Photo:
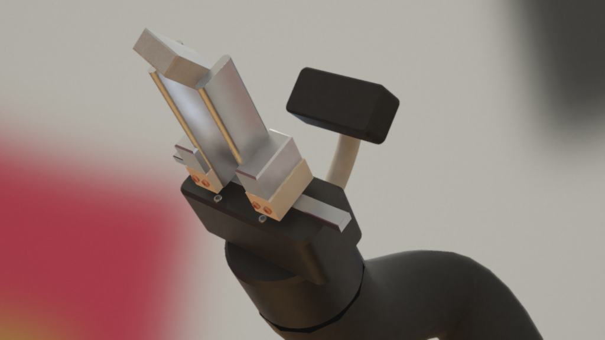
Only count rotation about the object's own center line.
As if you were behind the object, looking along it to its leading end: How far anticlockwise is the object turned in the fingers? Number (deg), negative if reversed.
17
